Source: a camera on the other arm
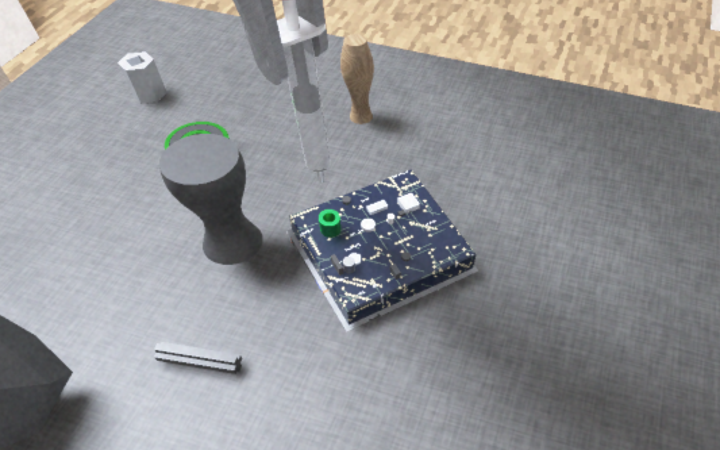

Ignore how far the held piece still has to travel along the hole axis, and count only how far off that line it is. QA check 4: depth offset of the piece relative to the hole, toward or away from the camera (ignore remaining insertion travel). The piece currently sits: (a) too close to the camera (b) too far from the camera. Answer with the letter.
b
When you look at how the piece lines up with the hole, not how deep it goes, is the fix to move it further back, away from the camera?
No
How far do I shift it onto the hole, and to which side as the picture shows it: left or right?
1 mm to the right
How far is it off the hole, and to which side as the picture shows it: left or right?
1 mm to the left
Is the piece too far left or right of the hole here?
left
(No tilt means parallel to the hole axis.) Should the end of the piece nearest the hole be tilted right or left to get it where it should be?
left
